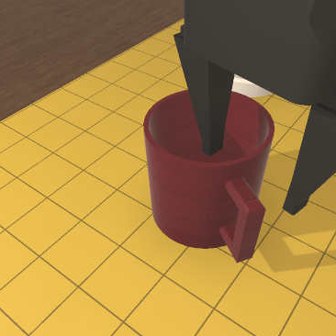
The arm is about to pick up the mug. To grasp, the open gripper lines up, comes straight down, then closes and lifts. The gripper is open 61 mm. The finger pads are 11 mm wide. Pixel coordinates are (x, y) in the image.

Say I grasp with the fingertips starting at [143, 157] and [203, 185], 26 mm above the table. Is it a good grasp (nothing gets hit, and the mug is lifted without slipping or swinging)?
Yes
